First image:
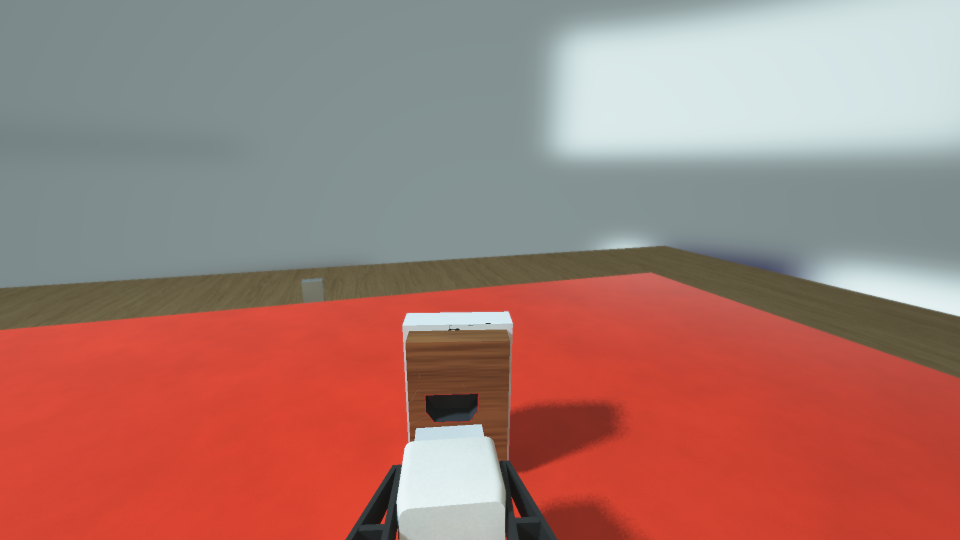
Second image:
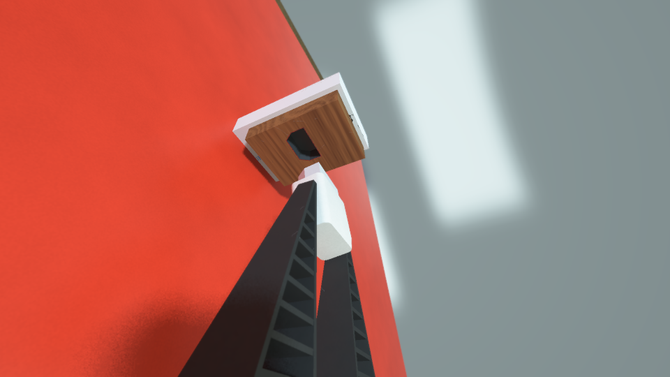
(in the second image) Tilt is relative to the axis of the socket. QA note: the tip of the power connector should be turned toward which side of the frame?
Right
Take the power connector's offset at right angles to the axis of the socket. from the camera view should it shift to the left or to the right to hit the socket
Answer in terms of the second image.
to the left
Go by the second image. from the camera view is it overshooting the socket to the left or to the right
to the right
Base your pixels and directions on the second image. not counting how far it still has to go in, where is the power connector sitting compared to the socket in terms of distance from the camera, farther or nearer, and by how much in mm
nearer, 6.5 mm
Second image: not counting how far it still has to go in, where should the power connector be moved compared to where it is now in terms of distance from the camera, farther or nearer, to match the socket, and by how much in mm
farther, 6.5 mm
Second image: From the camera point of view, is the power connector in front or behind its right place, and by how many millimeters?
In front, 6.5 mm
